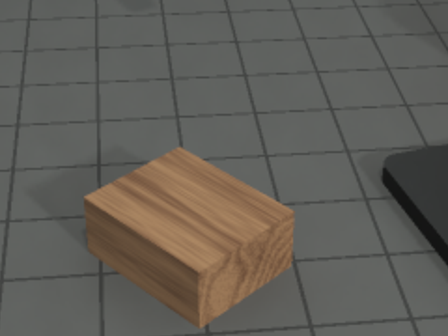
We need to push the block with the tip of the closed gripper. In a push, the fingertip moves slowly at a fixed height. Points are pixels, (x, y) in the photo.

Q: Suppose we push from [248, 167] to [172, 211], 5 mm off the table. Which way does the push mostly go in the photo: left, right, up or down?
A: left

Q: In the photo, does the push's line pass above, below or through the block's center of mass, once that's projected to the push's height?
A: Above it

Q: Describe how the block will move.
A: It slides, and turns counterclockwise by about 25° (seen from above).
